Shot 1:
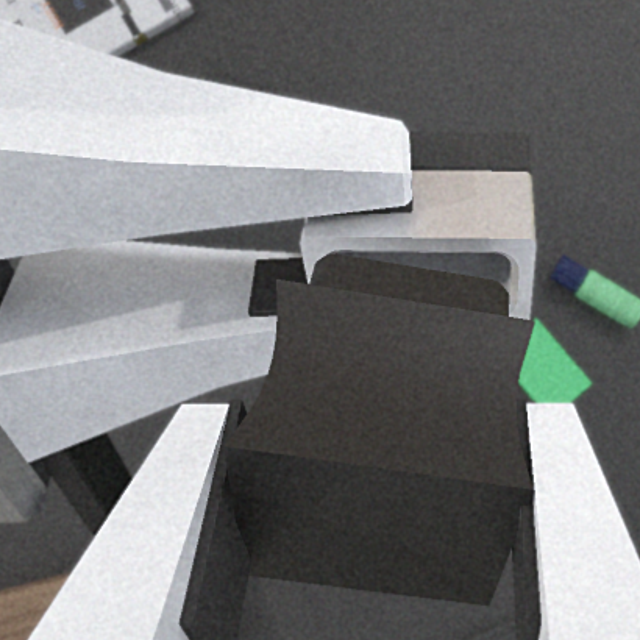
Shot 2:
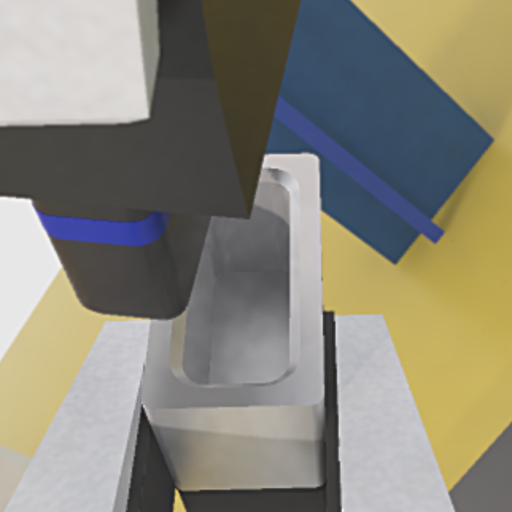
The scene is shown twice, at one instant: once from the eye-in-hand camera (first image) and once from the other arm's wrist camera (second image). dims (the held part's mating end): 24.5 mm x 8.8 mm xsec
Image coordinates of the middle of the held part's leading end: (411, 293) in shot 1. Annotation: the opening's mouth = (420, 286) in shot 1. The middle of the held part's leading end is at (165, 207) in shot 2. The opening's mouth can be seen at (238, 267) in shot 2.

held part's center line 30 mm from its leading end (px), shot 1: (383, 479)
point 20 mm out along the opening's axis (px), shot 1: (412, 389)
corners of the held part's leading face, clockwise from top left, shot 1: (320, 251), (507, 282), (495, 332), (320, 304)
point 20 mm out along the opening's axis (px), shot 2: (208, 82)
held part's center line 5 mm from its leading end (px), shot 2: (153, 163)
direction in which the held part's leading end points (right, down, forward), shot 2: [0.01, 0.48, 0.88]
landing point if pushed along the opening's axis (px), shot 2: (181, 272)
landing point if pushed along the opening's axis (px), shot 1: (415, 253)
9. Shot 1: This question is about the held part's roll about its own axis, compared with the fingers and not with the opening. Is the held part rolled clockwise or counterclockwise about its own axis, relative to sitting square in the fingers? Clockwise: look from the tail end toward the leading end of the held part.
clockwise
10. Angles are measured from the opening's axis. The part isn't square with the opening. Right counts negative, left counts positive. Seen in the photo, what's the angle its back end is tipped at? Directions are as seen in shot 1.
2.7°
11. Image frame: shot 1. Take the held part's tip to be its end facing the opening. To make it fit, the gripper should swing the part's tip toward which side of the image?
Left
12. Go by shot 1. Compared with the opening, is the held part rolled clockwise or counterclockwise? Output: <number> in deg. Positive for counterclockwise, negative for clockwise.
-8.6
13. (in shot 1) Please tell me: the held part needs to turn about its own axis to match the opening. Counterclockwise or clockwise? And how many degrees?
counterclockwise, 8.6°
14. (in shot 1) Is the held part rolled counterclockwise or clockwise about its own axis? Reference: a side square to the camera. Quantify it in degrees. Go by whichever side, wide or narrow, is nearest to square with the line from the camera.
counterclockwise, 1.4°
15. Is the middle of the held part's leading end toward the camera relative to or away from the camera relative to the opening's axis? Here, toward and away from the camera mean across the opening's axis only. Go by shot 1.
toward
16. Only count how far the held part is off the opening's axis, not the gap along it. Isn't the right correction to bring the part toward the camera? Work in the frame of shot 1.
No
